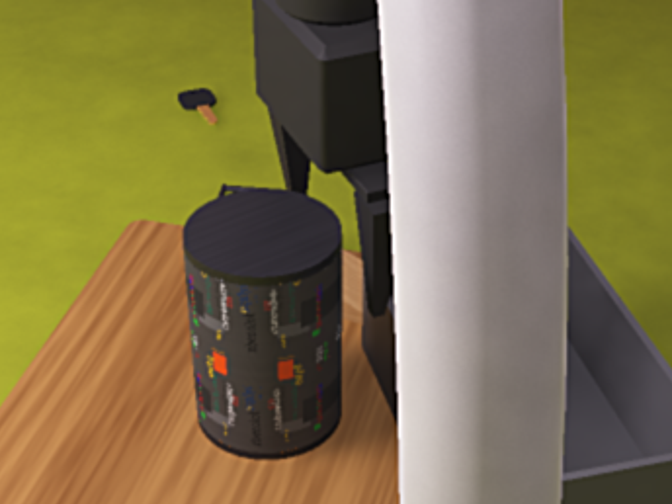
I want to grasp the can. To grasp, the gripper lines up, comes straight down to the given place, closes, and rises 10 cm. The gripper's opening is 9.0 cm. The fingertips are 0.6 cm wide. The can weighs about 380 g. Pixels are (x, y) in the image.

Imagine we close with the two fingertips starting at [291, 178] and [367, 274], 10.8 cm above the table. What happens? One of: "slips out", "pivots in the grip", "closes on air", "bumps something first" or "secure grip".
slips out
